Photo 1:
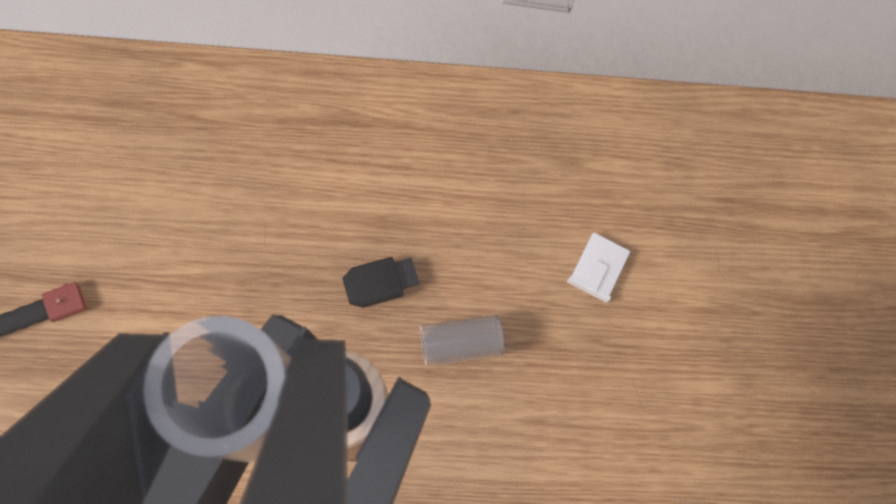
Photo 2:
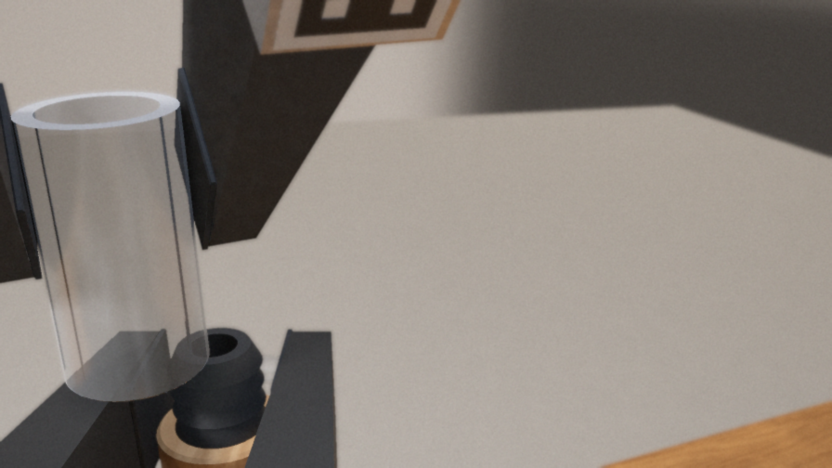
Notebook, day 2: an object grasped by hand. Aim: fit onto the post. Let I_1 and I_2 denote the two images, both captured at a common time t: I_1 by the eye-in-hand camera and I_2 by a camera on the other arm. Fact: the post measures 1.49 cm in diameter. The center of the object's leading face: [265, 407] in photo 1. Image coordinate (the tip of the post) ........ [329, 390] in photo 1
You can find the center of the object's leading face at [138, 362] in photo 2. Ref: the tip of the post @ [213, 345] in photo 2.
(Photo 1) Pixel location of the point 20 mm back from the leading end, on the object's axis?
[241, 397]
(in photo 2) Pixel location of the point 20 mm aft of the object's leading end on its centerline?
[118, 237]
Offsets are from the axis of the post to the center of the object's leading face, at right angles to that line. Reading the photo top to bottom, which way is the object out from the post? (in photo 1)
Toward the bottom
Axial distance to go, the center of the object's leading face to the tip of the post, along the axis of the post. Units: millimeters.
2.0 mm
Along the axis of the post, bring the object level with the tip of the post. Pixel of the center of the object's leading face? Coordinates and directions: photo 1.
[266, 408]
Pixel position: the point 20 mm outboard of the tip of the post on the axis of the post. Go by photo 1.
[316, 375]
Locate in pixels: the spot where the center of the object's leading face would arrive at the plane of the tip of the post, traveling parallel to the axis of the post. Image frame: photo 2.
[140, 374]
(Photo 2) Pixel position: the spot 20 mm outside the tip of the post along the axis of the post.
[200, 226]
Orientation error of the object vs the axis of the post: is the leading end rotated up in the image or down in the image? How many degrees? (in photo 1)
up, 0.8°
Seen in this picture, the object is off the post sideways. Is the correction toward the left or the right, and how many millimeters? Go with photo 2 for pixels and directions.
Toward the right, 11.0 mm
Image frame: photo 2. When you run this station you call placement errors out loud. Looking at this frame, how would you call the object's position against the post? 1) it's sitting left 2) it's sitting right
1
